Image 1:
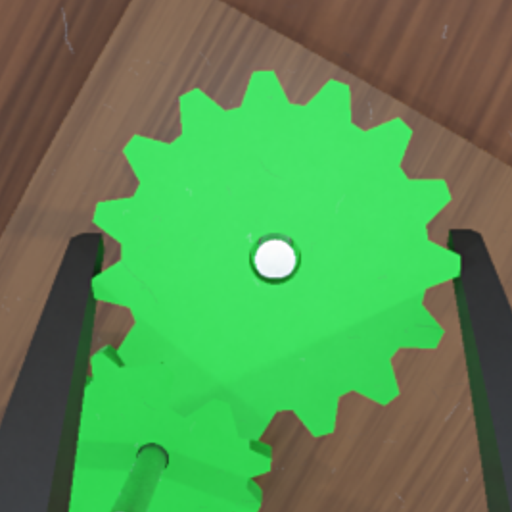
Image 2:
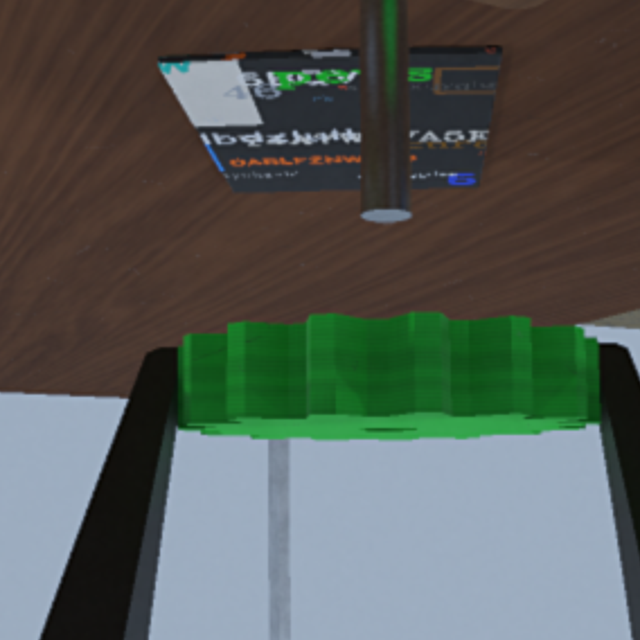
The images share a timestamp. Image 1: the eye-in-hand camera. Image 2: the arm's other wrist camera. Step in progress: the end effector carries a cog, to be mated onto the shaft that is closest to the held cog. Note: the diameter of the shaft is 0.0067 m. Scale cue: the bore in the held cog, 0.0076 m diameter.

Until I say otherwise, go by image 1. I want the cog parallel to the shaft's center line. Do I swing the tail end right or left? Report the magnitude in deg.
0°
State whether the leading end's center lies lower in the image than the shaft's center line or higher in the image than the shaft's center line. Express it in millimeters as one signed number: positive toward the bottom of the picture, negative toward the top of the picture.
-2
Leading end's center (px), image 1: (275, 253)
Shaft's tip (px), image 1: (275, 260)
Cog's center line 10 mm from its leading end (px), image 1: (275, 258)
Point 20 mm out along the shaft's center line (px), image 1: (275, 270)
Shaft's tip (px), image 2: (386, 215)
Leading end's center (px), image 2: (387, 346)
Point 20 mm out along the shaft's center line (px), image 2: (388, 367)
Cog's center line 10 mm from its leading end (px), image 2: (388, 422)
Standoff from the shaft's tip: 17 mm
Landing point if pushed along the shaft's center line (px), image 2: (386, 220)
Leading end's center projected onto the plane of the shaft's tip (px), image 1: (275, 246)
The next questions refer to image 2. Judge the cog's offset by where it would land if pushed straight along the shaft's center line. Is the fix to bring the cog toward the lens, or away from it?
Toward the lens, 2 mm.
